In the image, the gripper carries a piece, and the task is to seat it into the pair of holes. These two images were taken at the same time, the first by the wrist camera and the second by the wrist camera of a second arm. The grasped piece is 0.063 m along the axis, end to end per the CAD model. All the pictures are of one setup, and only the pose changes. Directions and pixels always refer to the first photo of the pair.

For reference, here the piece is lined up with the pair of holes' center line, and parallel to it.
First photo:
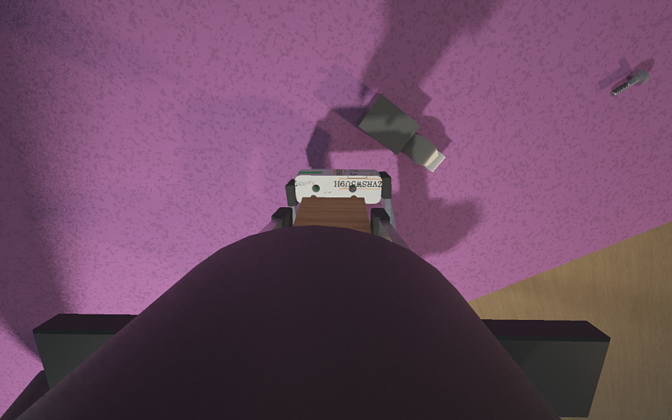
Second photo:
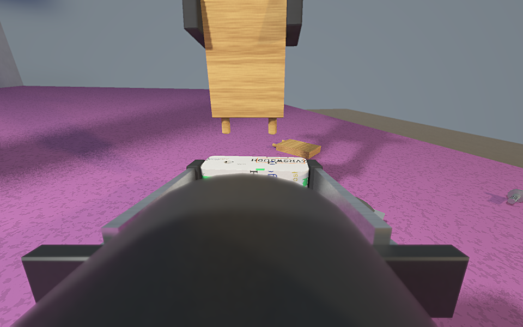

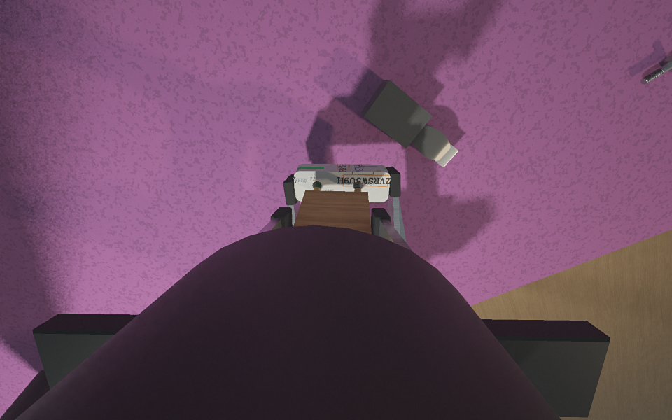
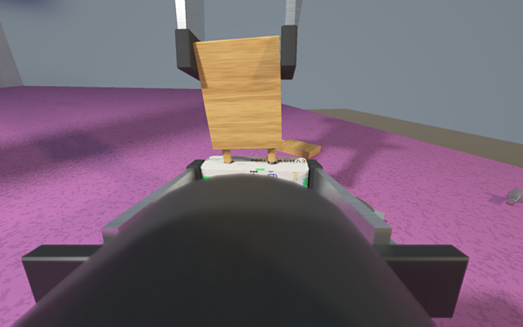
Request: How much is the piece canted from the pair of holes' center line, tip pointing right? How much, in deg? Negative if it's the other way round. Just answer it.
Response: +2
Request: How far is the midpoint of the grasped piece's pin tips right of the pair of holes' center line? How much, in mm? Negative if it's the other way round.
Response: 0
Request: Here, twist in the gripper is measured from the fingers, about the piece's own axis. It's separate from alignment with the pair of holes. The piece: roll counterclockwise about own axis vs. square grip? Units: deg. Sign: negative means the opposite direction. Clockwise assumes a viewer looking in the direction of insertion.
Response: 0
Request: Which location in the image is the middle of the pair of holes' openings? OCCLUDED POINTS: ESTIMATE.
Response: [337, 185]
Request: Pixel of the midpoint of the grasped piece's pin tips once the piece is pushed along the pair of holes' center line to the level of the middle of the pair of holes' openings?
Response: [337, 189]
